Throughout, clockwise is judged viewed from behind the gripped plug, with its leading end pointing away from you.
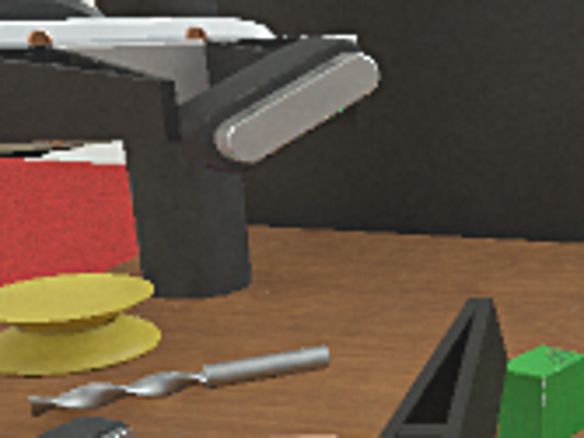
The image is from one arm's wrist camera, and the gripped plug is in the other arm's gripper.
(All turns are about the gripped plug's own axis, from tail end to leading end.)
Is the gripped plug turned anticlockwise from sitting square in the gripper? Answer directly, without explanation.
no

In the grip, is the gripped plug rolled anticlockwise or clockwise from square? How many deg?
clockwise, 25.5 degrees
